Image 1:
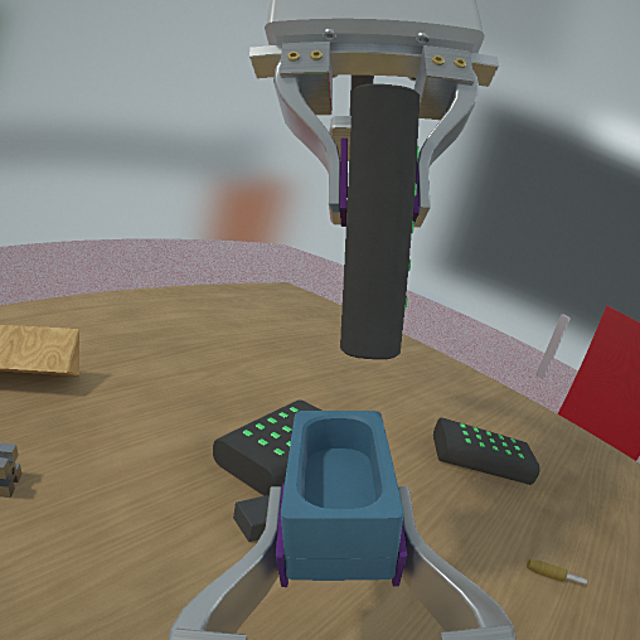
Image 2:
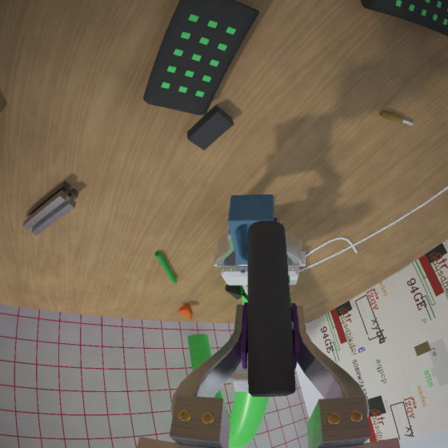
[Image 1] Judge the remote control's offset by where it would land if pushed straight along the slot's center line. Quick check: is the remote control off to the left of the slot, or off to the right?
It's off to the right.
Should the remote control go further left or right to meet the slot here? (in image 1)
left
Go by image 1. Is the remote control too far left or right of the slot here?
right
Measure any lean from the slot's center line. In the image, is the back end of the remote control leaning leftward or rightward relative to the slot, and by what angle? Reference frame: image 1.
Rightward, 2°
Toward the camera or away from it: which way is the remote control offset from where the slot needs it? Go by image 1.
Away
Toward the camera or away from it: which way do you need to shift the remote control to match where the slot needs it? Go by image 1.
Toward
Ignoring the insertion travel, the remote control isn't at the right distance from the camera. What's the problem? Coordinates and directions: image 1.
It's too far from the camera.
